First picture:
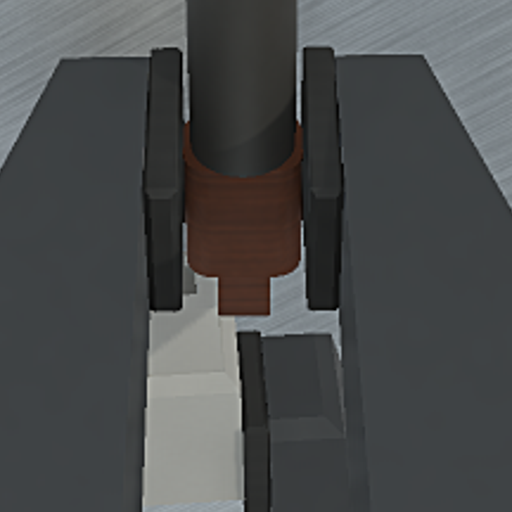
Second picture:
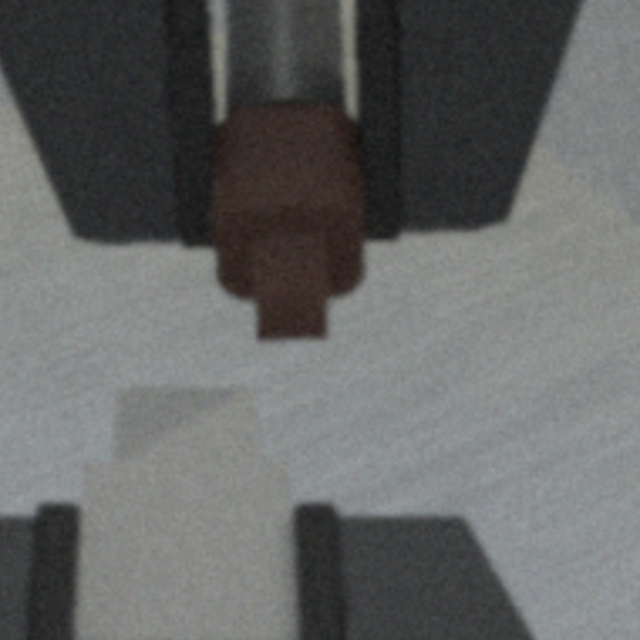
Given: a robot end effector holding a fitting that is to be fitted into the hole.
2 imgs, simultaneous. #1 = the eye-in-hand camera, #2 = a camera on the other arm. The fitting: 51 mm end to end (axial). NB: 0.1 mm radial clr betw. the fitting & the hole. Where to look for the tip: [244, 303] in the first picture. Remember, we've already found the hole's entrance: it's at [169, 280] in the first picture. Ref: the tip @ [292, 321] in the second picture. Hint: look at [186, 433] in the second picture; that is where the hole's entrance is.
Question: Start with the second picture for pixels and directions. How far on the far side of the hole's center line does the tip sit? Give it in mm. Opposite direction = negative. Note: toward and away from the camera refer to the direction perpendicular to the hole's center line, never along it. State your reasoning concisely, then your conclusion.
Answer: The second picture: tip at [292, 321], hole at [186, 433]
The first picture: tip at [244, 303], hole at [169, 280]
Let g be the gap along the axis, d the offset away from the second picture's camera, and s the offset to the right in the second picture
s ≈ 6.1 mm
In the second picture it looks 6.3 mm out along the axis: 0.61 g - 0.79 d + 0.03 s = 6.3
In the first picture it looks -2.2 mm out along the axis: 0.71 g + 0.71 d - 0.04 s = -2.2
Solving: g = 2.8 mm, d = -5.6 mm
=> -5.6
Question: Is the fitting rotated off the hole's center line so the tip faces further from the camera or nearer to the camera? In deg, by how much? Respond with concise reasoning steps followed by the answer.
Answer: Tip at [292, 321]
30 mm back along its center line: [284, 46]
If it were straight, that would be at [277, 57]
The difference has a component of 10.8 px nearer to the camera
At about 13.33 px/mm, that's 10.8 / 13.33 = 0.8 mm
Its back end leans asin(0.8 / 30) = 2° that way, so its tip points further from the camera
=> 2° further
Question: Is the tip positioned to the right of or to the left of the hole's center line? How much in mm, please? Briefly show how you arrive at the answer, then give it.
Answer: Tip at [292, 321], hole at [186, 433]
Gap along the axis ≈ 2.9 mm
Pushed straight in, it lands at [293, 351]
Its miss has a component of 109.1 px to the right
Scale that way ≈ 17.77 px/mm
Offset = 109.1 / 17.77 = 6.1 mm
=> 6.1 mm right
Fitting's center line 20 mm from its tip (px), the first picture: [242, 115]
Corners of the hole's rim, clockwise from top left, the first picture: [142, 268], [195, 265], [196, 293], [143, 296]
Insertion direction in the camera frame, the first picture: [0.03, 0.81, 0.59]
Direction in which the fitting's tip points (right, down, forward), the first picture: [0.01, 0.79, 0.61]
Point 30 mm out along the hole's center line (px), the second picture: [186, 155]
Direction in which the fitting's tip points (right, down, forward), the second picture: [-0.01, 0.61, -0.79]
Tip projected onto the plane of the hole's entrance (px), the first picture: [245, 327]
